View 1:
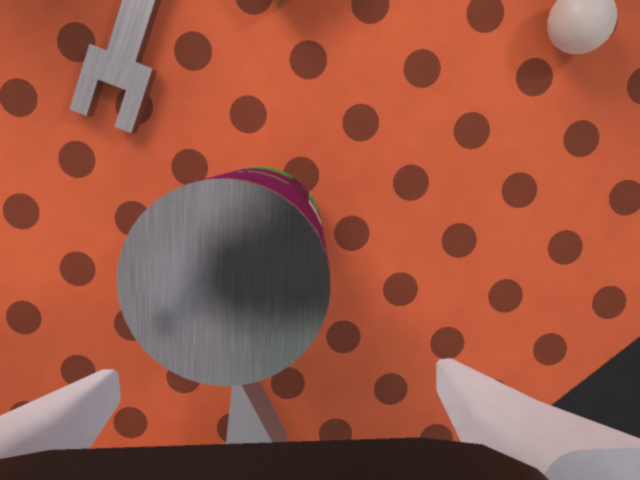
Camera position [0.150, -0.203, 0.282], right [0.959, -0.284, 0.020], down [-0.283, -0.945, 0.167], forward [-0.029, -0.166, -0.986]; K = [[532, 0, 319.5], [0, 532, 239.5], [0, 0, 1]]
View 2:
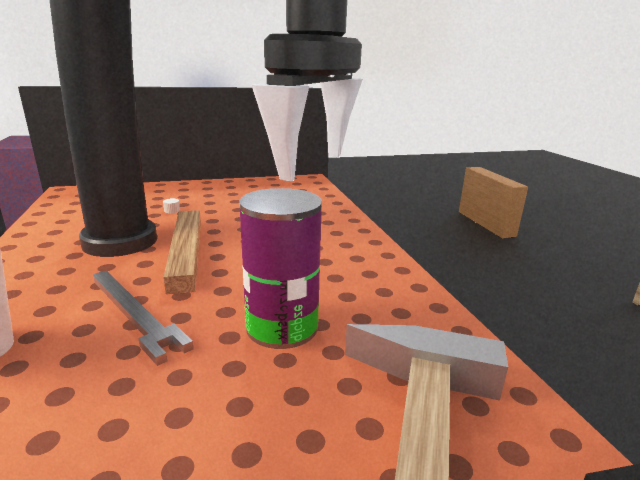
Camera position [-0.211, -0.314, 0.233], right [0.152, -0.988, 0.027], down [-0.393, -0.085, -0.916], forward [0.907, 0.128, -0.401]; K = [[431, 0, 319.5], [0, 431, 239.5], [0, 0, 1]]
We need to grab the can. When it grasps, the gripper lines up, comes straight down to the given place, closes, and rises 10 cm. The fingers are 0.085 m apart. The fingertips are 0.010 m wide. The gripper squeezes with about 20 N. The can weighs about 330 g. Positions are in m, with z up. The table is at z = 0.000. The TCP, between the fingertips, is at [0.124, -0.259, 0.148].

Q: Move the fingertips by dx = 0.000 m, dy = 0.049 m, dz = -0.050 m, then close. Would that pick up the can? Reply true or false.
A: false

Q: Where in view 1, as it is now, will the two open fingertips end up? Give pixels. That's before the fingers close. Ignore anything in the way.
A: [121, 193] and [367, 187]

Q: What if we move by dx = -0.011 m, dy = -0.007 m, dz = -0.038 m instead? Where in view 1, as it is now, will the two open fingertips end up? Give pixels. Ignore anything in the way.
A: [136, 364] and [385, 356]

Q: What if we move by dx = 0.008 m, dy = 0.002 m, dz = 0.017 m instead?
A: [122, 401] and [482, 389]

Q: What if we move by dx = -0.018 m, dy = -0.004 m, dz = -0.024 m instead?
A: [97, 380] and [368, 371]

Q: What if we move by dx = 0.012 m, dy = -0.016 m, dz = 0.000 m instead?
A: [181, 428] and [492, 418]
